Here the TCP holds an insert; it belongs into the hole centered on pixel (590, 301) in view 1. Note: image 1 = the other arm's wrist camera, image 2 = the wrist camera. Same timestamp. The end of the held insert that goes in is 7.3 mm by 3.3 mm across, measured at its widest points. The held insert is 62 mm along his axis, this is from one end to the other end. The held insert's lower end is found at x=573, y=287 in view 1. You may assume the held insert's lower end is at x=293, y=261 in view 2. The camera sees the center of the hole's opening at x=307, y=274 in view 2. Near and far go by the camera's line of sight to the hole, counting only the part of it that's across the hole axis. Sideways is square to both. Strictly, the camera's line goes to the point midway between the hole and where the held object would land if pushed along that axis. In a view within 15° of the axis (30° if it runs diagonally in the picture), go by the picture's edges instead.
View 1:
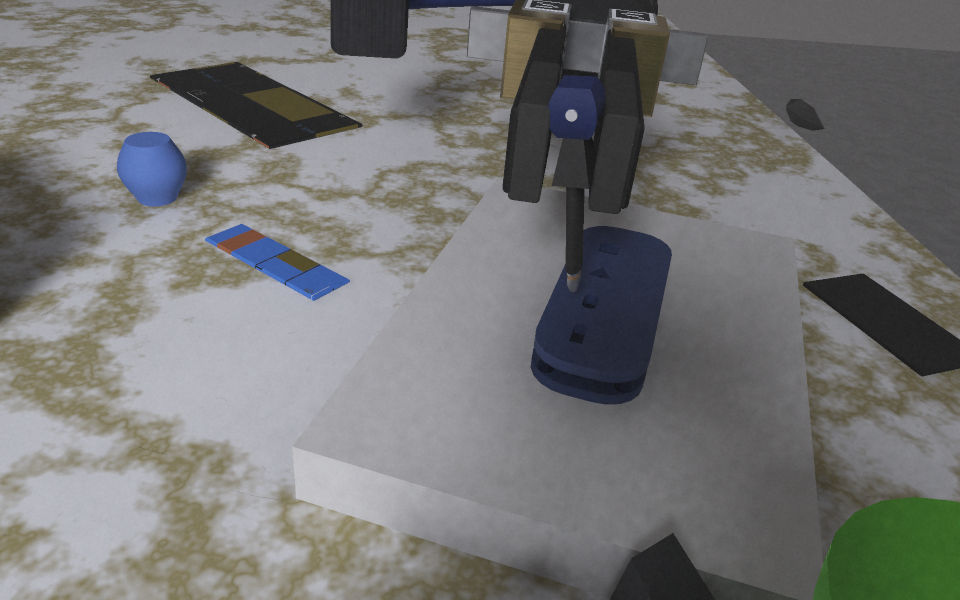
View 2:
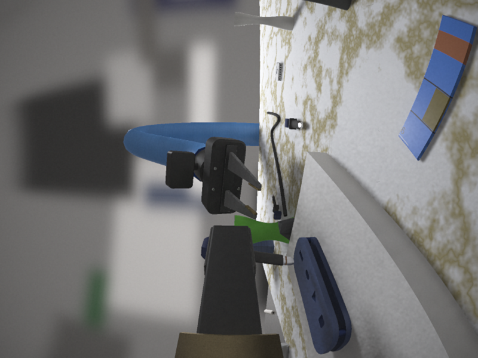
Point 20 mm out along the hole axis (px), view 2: x=278, y=276
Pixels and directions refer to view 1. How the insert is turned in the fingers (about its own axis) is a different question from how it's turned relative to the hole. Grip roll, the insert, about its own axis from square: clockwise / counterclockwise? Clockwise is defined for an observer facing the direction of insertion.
Clockwise
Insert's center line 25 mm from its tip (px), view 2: x=257, y=256
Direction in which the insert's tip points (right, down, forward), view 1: [0.07, 0.79, 0.61]
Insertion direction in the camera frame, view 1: [-0.08, 0.83, 0.55]
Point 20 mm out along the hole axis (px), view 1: x=601, y=245
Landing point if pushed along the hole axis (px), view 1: x=569, y=312
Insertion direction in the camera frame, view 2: [1.00, 0.02, 0.03]
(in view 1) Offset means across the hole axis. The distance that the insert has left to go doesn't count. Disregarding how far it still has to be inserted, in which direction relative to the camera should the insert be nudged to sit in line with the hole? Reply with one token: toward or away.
away
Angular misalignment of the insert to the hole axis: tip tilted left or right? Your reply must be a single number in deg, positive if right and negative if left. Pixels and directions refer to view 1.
7
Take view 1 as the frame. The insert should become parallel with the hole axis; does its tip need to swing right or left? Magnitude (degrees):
7° left
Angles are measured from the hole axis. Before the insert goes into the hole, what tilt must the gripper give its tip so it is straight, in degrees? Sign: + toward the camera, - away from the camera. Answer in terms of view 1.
+6°
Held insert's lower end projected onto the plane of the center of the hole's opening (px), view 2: x=305, y=260
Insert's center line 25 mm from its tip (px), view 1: x=575, y=213
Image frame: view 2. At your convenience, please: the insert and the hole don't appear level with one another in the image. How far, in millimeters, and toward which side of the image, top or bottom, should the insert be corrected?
Toward the bottom, 10 mm
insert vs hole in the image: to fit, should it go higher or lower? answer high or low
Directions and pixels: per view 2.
low
